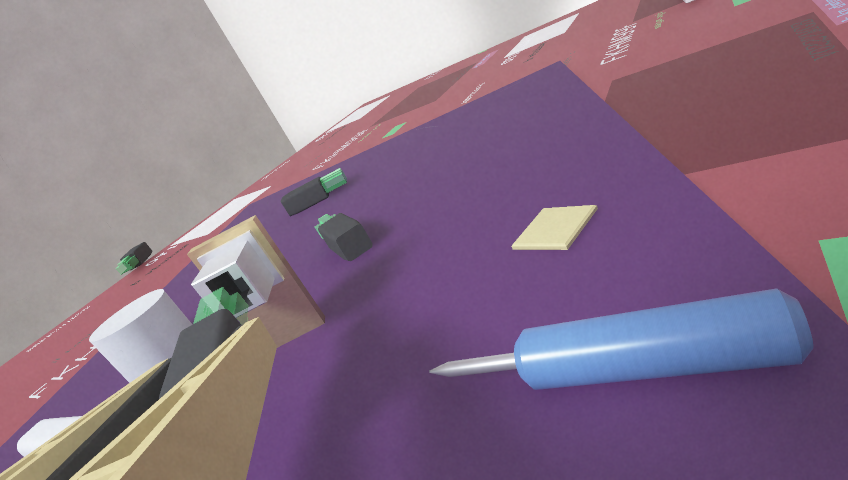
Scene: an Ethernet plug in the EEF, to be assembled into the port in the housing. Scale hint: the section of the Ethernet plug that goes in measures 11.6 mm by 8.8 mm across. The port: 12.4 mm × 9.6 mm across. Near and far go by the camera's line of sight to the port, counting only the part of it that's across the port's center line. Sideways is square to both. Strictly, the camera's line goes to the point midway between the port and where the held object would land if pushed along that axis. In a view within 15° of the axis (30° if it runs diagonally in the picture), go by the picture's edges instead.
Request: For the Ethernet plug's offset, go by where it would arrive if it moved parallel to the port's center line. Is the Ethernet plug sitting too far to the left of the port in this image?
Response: No
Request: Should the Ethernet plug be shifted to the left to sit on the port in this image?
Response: Yes
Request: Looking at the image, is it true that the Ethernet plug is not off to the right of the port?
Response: No
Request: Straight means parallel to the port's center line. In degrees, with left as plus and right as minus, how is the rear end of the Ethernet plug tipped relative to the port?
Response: -7°
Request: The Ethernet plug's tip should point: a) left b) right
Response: b
